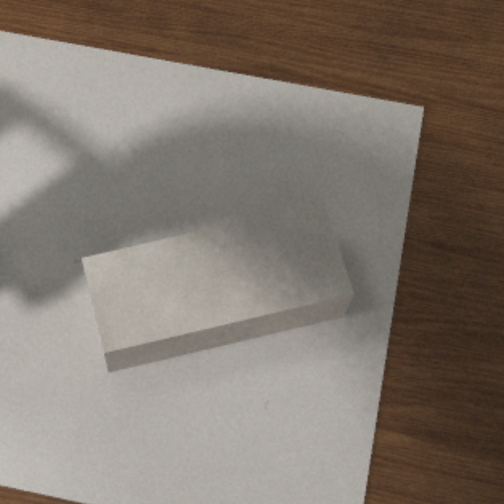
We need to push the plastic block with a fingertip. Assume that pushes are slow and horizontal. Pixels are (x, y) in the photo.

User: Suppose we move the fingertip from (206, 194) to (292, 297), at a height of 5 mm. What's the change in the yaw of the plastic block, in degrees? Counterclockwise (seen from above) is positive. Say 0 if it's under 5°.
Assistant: -38
